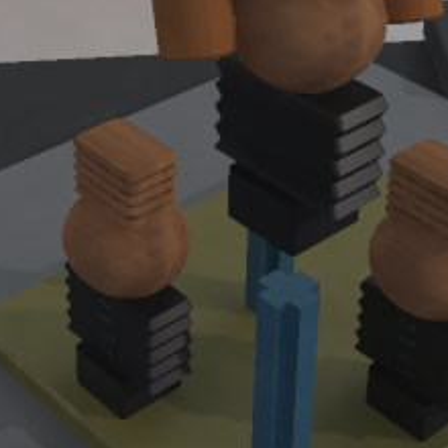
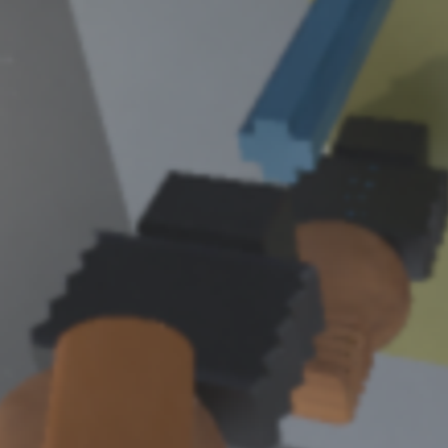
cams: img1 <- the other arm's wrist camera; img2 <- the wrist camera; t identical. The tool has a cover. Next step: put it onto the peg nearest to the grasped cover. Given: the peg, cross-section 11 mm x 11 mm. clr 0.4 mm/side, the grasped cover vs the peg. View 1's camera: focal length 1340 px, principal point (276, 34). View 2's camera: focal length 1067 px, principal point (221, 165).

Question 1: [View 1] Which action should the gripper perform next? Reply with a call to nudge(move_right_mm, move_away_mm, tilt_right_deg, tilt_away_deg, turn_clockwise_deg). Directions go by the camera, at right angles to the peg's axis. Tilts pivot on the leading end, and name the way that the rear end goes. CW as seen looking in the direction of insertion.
nudge(0.0, 0.0, 0, 0, 0)

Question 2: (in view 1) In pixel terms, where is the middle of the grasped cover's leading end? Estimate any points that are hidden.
(292, 217)

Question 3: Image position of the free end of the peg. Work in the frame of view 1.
(288, 288)

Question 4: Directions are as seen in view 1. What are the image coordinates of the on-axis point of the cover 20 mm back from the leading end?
(298, 120)

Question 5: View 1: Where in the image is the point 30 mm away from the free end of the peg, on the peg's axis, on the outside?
(296, 148)

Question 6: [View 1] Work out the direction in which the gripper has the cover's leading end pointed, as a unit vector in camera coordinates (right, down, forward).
[-0.04, 0.89, 0.46]

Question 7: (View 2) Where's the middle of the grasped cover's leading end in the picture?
(235, 225)

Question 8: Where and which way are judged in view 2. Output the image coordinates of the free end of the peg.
(274, 151)

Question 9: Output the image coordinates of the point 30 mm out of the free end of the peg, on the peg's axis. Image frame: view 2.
(195, 304)

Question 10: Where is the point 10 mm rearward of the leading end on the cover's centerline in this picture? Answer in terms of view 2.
(208, 279)

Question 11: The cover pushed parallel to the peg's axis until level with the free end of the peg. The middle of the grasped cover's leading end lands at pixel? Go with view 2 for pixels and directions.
(274, 151)

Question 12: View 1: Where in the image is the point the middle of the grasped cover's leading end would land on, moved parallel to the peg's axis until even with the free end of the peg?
(289, 288)
